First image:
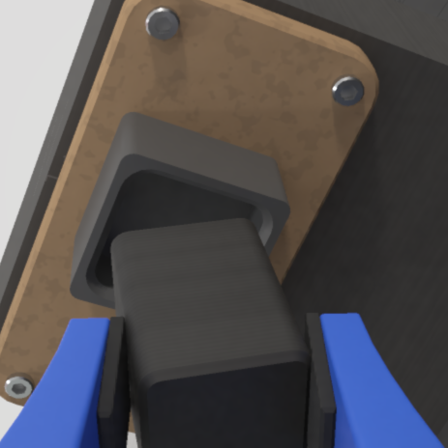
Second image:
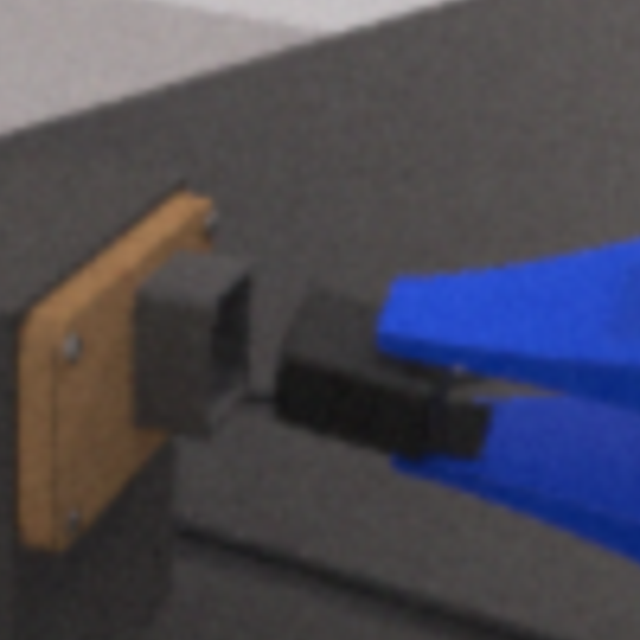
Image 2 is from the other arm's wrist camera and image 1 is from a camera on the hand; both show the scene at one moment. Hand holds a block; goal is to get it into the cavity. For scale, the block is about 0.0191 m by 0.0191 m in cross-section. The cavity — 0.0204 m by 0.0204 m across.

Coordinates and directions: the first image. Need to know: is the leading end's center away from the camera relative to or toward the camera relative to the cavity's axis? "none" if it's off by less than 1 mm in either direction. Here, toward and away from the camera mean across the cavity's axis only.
Toward

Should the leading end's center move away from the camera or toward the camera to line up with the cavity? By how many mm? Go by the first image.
2.1 mm away

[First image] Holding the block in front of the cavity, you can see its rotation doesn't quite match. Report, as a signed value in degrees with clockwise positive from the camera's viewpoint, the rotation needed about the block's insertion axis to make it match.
+23 degrees

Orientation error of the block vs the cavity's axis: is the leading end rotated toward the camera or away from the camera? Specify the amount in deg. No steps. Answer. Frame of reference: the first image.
3° toward

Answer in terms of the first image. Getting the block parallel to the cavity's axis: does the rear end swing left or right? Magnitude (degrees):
7° left

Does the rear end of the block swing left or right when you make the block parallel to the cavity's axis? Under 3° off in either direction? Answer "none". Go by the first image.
Left
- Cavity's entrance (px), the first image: [178, 251]
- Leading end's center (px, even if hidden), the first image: [184, 280]
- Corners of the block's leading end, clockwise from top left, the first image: [115, 234], [248, 218], [247, 321], [123, 338]
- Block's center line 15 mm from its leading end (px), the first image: [206, 354]
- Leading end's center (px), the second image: [291, 352]
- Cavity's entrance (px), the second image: [230, 349]
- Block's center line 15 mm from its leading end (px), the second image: [373, 376]
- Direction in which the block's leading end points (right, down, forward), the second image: [-0.95, -0.29, 0.14]
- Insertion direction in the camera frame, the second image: [-0.96, -0.18, 0.21]
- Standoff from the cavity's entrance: 10.4 mm
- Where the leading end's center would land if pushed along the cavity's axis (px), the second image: [234, 343]
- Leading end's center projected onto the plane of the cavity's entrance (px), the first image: [181, 238]

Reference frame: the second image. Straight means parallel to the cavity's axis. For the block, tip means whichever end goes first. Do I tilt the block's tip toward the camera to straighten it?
No.

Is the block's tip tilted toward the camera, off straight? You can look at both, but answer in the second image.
Yes.
